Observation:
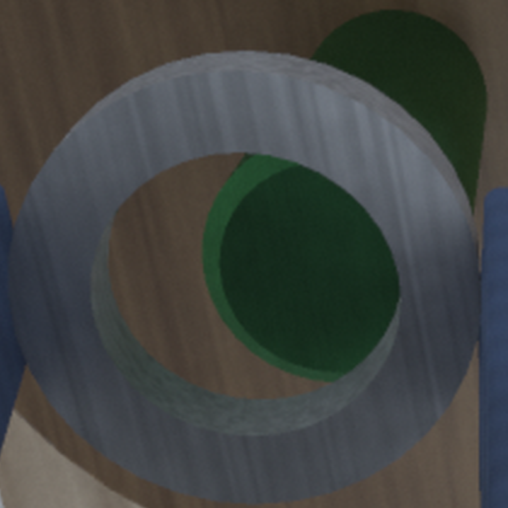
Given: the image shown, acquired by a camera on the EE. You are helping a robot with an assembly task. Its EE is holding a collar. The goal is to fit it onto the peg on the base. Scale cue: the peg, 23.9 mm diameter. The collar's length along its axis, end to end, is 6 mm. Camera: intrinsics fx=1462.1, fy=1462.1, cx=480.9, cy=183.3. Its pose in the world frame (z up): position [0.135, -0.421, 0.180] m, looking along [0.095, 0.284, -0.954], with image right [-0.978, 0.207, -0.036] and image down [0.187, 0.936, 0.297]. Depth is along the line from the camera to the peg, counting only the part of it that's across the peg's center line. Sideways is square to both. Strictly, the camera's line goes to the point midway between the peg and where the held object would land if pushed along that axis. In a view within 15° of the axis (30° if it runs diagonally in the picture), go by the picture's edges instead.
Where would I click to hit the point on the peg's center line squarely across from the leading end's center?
[318, 302]
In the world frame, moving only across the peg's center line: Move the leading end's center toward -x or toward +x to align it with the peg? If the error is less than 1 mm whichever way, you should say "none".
-x
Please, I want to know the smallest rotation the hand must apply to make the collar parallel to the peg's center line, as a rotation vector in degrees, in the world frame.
[3, 3, 0]
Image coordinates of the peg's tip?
[330, 269]
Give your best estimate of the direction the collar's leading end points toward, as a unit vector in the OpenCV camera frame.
[-0.02, -0.33, 0.94]
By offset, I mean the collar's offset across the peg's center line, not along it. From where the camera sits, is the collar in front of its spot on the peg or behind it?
in front
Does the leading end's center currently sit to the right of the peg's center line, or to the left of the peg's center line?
left
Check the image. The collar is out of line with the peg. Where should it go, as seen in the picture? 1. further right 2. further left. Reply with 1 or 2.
1
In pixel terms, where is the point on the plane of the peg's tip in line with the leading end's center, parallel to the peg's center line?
[272, 236]
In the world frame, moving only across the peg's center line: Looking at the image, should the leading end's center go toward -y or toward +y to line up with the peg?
+y
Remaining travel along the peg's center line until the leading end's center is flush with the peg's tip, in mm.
8 mm
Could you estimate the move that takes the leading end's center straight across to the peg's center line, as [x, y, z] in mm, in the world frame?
[-4.3, 4.0, 0.0]
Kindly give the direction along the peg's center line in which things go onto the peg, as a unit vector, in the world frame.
[0.00, 0.00, -1.00]
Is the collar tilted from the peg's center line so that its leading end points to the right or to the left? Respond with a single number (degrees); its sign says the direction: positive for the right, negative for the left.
-3.9
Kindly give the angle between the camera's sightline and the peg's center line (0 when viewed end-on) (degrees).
22.1°
